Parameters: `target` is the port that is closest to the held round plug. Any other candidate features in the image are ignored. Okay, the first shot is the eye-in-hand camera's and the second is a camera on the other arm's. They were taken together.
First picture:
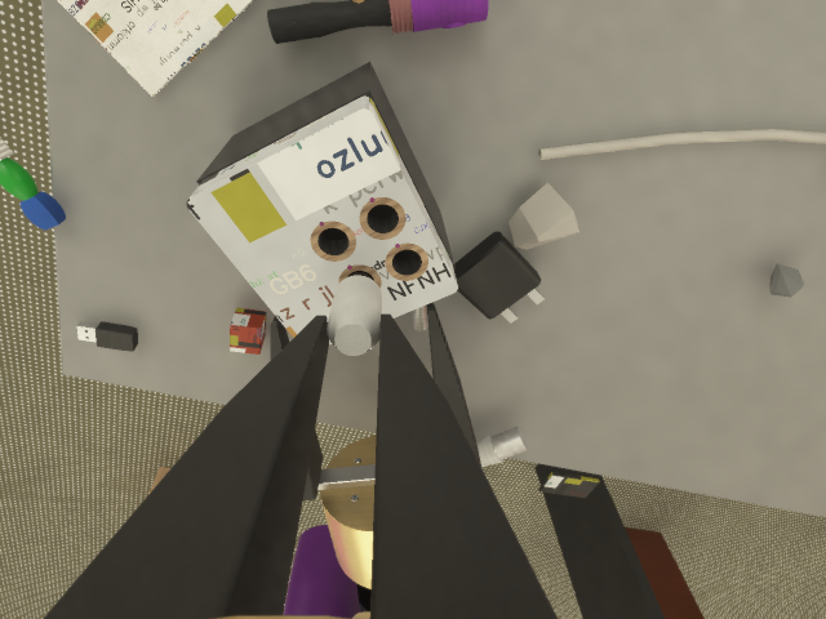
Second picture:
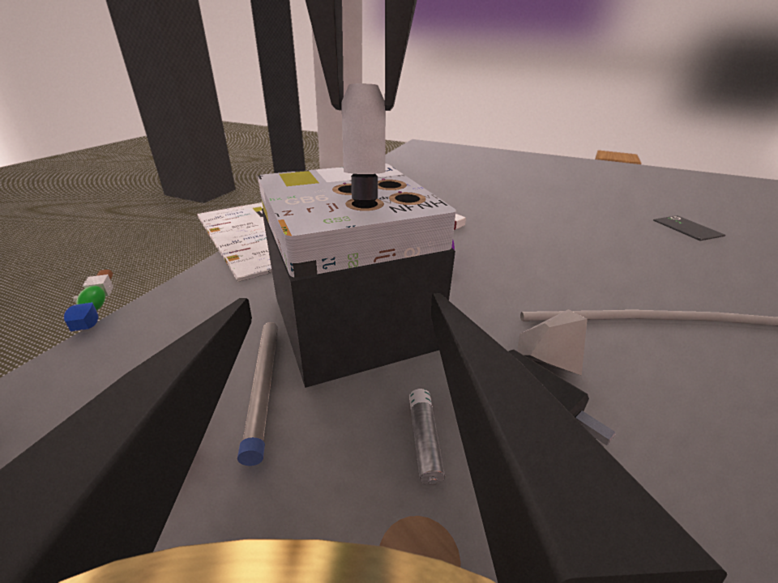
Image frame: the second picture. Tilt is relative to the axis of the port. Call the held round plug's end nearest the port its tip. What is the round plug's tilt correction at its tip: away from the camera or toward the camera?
The tip needs 10° away from the camera.
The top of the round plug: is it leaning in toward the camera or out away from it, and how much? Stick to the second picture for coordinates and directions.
Out away from the camera, 10 degrees
